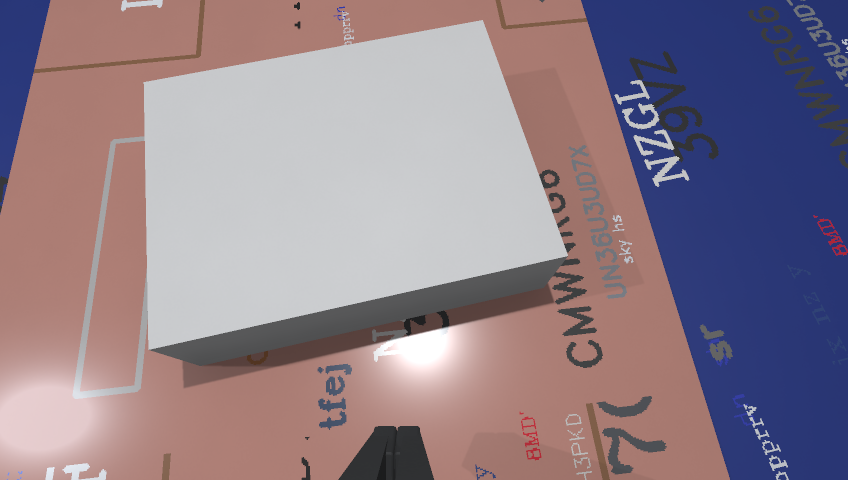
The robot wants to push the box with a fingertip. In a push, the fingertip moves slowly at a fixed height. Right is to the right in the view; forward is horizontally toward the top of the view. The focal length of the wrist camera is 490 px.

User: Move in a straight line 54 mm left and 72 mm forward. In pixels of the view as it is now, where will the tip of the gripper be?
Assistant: (254, 235)

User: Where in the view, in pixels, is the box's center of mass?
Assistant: (346, 186)

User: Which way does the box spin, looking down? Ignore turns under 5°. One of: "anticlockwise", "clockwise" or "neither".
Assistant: clockwise

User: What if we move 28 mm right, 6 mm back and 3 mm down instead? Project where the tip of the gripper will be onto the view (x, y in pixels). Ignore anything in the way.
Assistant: (487, 465)

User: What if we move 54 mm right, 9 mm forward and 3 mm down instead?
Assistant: (564, 416)
